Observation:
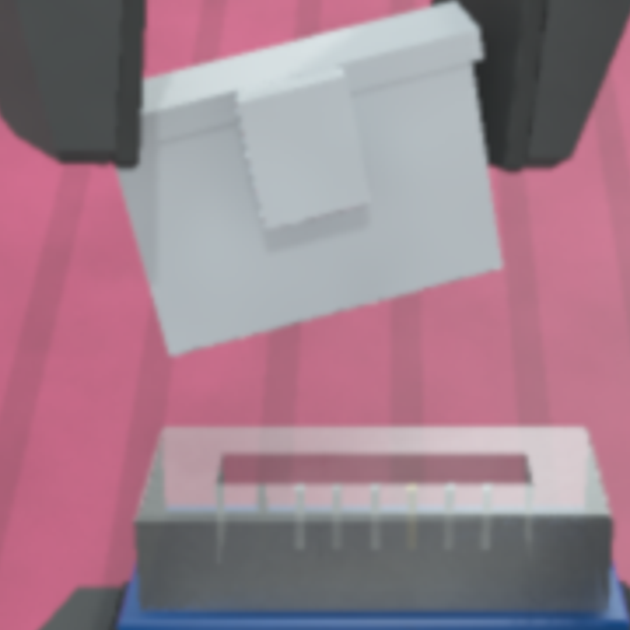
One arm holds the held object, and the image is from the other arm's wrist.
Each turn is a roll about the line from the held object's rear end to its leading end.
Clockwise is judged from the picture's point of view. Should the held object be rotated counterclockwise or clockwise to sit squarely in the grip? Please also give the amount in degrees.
Counterclockwise, 13.8 degrees
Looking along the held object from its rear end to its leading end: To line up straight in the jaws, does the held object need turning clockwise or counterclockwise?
Counterclockwise
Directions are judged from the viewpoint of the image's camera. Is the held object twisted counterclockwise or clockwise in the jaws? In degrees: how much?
Clockwise, 13.8 degrees
